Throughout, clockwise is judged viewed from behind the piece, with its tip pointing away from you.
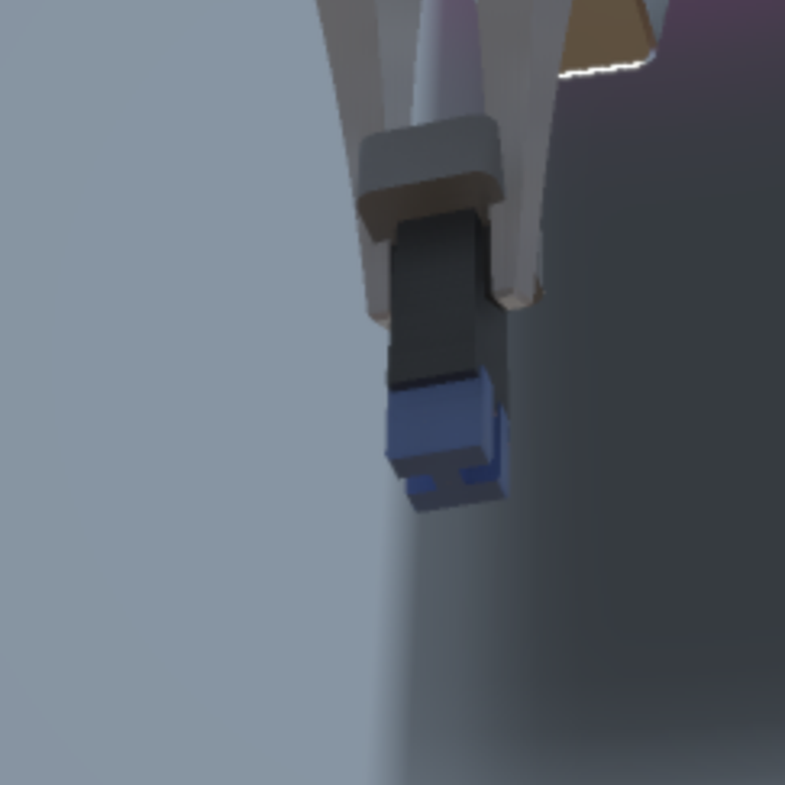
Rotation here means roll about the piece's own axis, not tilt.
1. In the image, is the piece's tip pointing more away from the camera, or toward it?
Toward
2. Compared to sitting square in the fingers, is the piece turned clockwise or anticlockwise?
Anticlockwise
